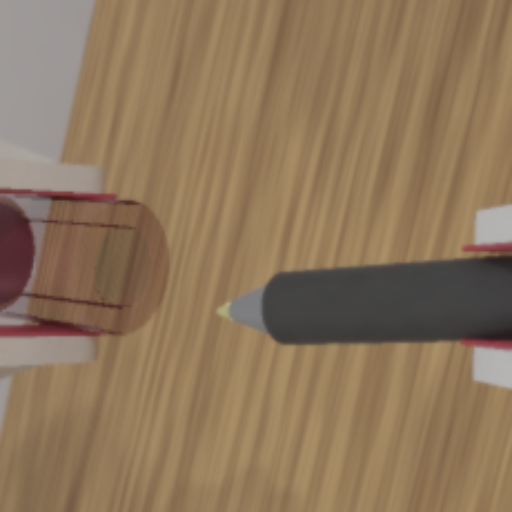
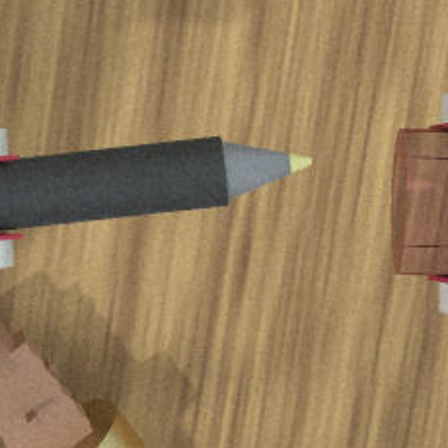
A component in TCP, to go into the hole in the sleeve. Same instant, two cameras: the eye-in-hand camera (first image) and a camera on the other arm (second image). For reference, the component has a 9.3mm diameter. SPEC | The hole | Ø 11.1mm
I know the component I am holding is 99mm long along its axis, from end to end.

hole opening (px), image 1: (124, 267)
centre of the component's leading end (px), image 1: (219, 311)
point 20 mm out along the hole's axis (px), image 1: (243, 280)
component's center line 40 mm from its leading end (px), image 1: (484, 298)
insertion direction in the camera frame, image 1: [-0.76, -0.09, 0.65]
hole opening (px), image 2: (398, 201)
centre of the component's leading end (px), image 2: (311, 161)
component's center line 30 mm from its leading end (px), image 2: (84, 186)
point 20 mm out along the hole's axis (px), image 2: (236, 197)
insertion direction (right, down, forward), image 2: [1.00, 0.02, -0.10]
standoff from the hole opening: 11 mm
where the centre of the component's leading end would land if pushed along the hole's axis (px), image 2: (393, 163)
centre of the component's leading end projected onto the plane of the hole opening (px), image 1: (159, 303)
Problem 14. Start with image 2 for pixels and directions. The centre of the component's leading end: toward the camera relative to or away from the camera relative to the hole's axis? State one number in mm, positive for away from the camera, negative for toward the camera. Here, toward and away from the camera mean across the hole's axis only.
7
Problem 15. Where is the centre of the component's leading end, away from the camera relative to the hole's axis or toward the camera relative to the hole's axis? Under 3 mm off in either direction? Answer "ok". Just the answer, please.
away
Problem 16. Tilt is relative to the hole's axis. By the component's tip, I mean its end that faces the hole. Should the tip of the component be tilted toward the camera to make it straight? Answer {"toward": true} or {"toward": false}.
{"toward": true}
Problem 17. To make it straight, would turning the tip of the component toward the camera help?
Yes
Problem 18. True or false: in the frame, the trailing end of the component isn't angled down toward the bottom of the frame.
False
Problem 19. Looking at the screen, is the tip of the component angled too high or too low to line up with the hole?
Too high
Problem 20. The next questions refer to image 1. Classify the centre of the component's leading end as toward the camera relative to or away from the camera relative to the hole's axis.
away
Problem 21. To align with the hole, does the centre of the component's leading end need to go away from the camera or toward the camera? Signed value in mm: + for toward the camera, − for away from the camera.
8
